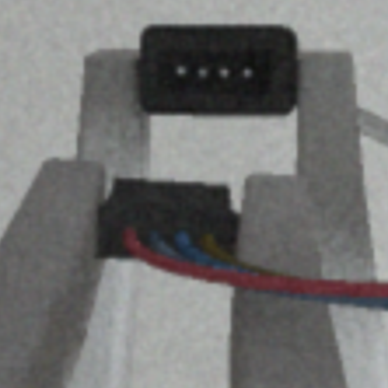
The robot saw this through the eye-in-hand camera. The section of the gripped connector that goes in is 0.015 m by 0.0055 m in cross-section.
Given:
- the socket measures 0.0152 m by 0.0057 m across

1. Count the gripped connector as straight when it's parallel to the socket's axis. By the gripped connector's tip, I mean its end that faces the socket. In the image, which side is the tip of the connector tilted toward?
Left

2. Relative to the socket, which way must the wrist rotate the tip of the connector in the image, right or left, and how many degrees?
Right, 5 degrees

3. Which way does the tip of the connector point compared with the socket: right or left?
Left

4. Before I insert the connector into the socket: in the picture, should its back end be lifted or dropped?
Lifted

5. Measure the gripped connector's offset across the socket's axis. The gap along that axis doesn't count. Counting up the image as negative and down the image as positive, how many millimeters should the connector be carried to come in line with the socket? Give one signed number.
-16.8 mm

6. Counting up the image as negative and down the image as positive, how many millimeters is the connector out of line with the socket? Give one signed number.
+16.8 mm

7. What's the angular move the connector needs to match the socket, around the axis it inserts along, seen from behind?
3 degrees counterclockwise

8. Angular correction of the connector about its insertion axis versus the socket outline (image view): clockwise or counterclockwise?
counterclockwise

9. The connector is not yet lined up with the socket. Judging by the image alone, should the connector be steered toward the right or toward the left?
Toward the right
